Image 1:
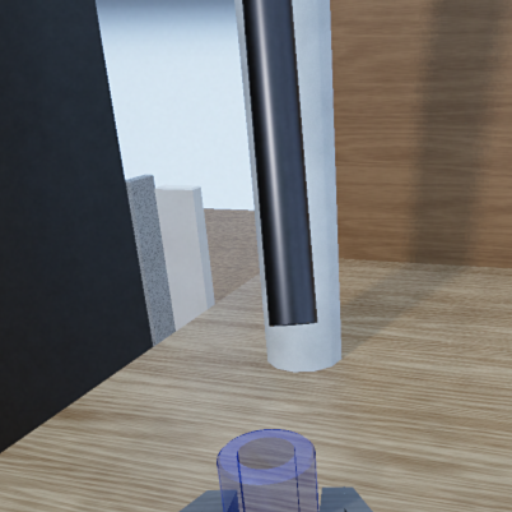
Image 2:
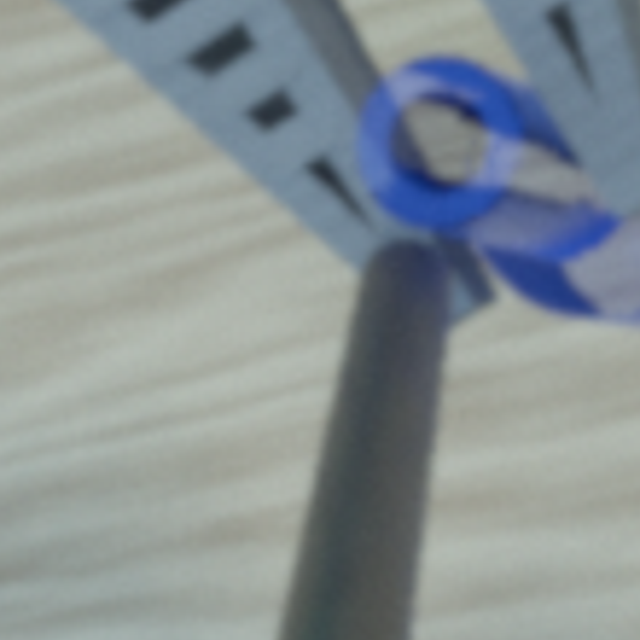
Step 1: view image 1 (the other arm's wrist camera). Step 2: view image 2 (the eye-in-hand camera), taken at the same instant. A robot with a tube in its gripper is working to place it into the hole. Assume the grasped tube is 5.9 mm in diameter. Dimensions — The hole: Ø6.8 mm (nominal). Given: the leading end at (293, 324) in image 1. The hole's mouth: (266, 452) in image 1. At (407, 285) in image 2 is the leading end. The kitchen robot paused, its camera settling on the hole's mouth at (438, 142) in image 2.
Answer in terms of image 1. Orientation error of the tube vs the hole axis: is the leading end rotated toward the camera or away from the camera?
toward
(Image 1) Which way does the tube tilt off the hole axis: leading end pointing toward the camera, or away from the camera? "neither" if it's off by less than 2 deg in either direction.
toward
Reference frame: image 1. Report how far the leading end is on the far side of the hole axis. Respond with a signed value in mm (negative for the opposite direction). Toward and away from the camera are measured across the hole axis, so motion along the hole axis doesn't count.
+8.9
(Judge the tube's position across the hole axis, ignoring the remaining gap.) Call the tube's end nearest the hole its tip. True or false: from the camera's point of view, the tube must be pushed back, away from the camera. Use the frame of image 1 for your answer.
False
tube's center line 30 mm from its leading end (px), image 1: (272, 69)
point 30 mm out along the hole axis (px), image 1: (239, 185)
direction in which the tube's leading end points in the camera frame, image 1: [0.08, 1.00, 0.05]
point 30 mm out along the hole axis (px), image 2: (275, 91)
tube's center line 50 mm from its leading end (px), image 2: (352, 594)
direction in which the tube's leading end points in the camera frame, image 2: [0.02, -0.36, 0.93]
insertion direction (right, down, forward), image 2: [0.27, -0.04, 0.96]
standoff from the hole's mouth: 12.0 mm
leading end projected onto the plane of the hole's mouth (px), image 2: (464, 293)
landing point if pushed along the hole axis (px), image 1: (299, 411)
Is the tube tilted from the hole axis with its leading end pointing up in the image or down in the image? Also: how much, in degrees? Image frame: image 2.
up, 15 deg
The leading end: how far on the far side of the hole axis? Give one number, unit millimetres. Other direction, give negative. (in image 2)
-4.0
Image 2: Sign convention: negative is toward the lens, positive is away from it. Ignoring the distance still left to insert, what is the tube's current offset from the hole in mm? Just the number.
-4.0
